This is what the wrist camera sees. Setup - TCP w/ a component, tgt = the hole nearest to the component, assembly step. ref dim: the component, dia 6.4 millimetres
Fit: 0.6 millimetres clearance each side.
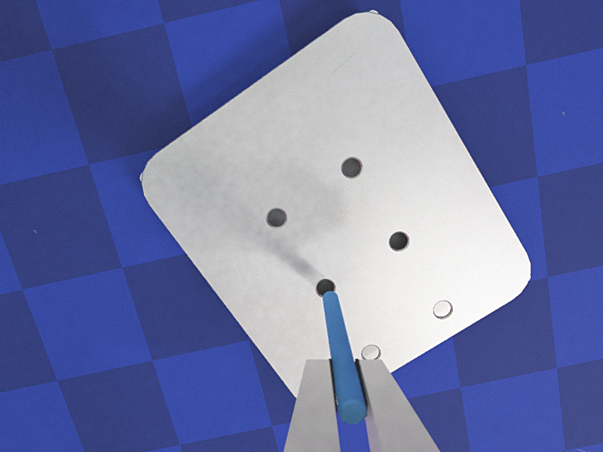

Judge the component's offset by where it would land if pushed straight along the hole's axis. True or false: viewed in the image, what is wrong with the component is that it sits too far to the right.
True

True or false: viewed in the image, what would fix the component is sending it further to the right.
False
